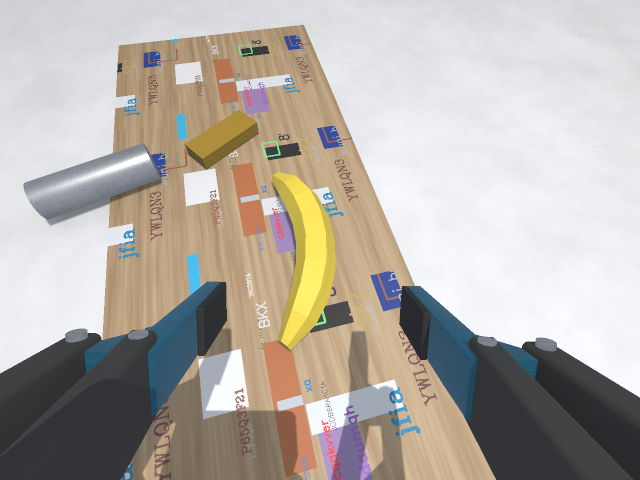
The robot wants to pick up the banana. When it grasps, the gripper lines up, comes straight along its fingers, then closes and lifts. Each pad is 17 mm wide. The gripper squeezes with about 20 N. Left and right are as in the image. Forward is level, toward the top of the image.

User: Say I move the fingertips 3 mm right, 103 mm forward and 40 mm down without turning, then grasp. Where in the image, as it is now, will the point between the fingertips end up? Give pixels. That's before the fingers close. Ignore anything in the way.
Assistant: (318, 175)

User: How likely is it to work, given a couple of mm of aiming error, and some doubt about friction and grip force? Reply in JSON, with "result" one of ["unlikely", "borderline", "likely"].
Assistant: {"result": "unlikely"}

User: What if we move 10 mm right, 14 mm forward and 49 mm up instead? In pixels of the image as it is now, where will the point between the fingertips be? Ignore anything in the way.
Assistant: (347, 205)

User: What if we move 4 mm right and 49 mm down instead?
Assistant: (320, 334)
